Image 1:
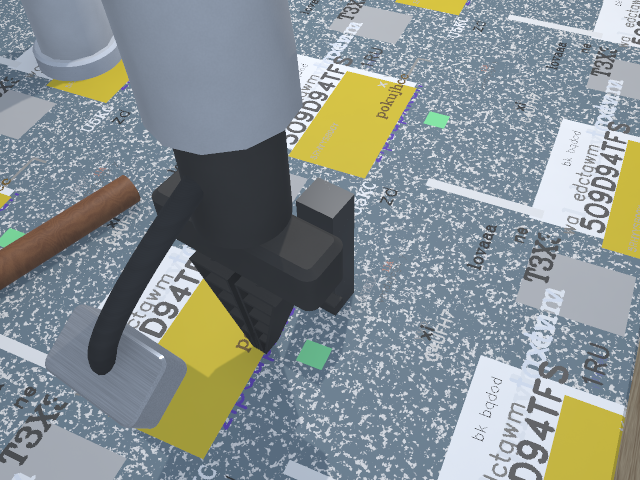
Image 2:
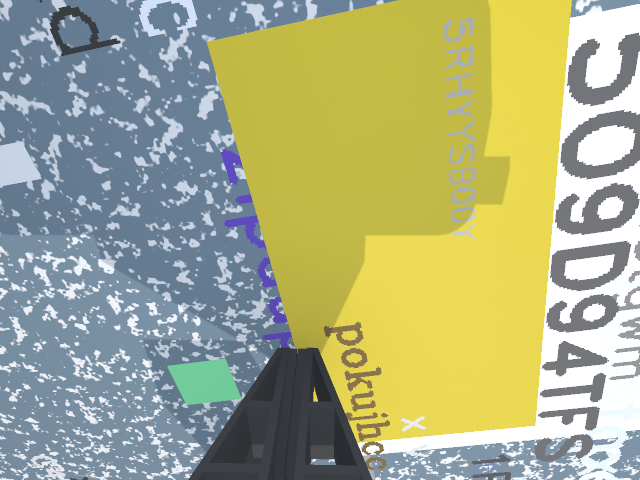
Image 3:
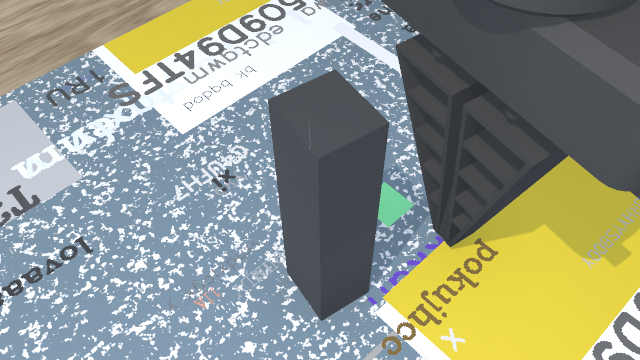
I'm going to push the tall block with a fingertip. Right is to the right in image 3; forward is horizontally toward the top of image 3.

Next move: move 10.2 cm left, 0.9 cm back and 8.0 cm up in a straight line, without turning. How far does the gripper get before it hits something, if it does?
About 4.8 cm
